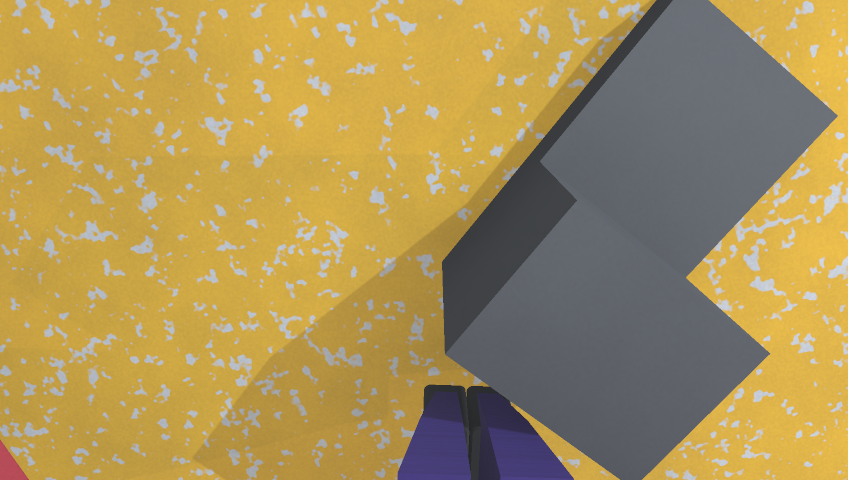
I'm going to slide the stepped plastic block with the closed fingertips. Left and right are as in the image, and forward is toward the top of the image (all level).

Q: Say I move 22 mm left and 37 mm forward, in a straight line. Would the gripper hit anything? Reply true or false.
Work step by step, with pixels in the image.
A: Path of the gripper's tip: (464, 413) to (372, 274)
Height above the table: 16 mm to 16 mm
After 7 mm, a finger hits the stepped plastic block at (522, 409).
Answer: true

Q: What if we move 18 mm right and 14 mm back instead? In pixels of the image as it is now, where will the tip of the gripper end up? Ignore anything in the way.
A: (535, 461)

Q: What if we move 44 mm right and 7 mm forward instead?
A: (646, 389)
